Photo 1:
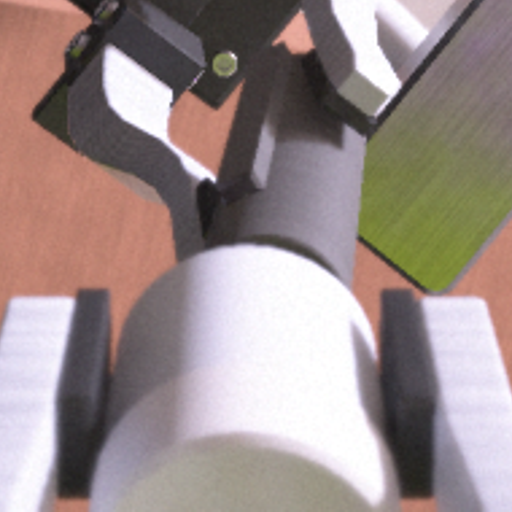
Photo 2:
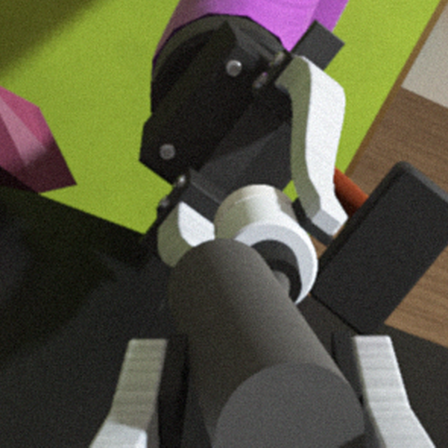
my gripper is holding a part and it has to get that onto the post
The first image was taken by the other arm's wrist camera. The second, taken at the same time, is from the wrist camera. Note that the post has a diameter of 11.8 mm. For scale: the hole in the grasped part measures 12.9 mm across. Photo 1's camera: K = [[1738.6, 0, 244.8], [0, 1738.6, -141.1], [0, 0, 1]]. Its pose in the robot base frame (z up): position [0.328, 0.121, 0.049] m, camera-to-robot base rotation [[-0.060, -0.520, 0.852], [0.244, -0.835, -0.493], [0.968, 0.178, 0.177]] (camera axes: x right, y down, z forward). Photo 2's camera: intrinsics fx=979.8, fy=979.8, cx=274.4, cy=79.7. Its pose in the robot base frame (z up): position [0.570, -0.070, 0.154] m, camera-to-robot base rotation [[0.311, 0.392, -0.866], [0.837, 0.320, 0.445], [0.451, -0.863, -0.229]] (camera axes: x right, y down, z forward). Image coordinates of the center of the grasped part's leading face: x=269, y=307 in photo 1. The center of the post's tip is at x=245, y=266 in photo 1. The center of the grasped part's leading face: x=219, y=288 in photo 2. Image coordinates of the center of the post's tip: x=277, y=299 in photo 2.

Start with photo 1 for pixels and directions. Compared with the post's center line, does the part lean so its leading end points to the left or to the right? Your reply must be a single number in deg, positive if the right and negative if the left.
-6
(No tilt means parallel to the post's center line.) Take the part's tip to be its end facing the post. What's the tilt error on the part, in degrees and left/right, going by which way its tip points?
6° left
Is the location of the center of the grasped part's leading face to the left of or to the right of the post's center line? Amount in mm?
right, 2.2 mm
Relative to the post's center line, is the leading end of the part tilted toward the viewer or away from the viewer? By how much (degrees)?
away, 2 deg
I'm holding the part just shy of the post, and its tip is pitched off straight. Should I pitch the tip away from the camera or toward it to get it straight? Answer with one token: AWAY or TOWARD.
TOWARD
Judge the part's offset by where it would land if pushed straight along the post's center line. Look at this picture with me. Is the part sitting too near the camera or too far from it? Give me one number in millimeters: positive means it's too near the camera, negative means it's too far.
-16.8 mm
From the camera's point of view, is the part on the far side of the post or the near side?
The far side
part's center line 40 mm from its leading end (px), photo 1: x=300, y=140
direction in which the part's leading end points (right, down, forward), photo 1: [-0.11, 0.26, -0.96]
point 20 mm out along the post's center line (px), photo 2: x=290, y=346
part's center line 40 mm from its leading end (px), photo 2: x=272, y=399
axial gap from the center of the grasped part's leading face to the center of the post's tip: 25.5 mm
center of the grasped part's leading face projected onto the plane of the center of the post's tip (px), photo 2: x=212, y=235
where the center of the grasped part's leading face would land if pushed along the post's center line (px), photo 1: x=273, y=448
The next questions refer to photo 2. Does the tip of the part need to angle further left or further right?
Further right
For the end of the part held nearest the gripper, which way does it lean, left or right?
right
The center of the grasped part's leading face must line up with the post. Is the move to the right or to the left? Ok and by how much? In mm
right, 8.9 mm
